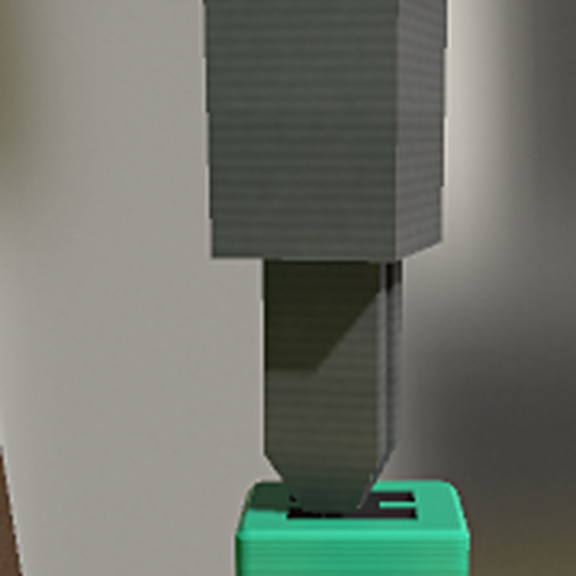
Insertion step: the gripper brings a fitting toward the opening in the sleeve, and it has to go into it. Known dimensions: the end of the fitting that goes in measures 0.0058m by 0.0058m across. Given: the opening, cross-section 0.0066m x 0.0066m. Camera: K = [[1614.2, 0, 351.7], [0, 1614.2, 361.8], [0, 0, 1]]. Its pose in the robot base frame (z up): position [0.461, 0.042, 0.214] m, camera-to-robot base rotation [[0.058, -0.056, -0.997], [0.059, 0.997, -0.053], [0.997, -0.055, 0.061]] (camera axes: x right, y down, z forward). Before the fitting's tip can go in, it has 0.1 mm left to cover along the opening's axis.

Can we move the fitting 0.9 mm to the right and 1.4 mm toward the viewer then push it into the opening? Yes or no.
No. That move goes the wrong way. Turn the fitting 13 degrees anticlockwise, as seen from its tail end. Shift the fitting 0.9 mm to the right and 1.4 mm away from the viewer. Then slide it straight in.

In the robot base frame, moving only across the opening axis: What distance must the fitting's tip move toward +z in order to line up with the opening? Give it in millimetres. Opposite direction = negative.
1.0

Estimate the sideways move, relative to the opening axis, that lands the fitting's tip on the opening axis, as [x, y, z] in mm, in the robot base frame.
[-1.3, -0.2, 1.0]

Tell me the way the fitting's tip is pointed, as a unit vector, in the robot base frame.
[-0.20, 0.98, -0.05]

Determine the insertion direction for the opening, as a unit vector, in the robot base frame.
[-0.20, 0.98, -0.05]

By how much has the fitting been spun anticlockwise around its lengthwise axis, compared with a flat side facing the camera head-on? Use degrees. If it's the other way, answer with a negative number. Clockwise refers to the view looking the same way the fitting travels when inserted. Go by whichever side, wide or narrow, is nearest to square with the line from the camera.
-13

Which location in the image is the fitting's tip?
(334, 507)

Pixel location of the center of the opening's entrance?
(352, 504)

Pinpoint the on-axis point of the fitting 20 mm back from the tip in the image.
(333, 112)

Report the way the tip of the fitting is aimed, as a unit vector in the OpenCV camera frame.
[0.00, 0.99, 0.14]

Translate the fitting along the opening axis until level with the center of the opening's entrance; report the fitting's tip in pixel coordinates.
(334, 510)

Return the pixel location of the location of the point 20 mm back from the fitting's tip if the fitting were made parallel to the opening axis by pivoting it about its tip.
(333, 112)

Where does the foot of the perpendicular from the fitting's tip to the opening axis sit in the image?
(352, 501)
